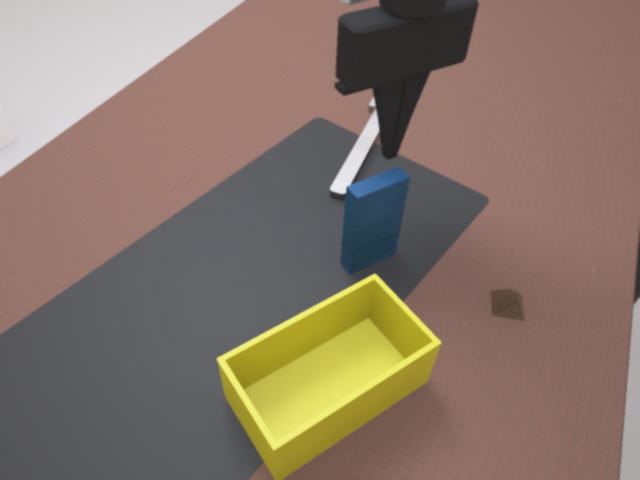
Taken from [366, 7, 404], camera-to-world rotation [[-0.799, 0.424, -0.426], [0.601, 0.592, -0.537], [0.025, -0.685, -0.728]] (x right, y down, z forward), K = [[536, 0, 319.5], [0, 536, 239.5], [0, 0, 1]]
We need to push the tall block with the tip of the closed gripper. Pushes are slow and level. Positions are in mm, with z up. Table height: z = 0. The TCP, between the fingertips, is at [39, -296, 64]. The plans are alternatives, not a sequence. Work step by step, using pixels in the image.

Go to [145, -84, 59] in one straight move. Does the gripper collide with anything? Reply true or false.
Path of the gripper's tip: [389, 156] to [473, 361]
Height above the table: 64 mm to 59 mm
After 52 mm, a finger hits the tall block at [399, 167].
Answer: true

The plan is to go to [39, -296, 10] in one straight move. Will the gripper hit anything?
Path of the gripper's tip: [389, 156] to [383, 195]
Height above the table: 64 mm to 10 mm
Nothing is in the way.
Answer: No.
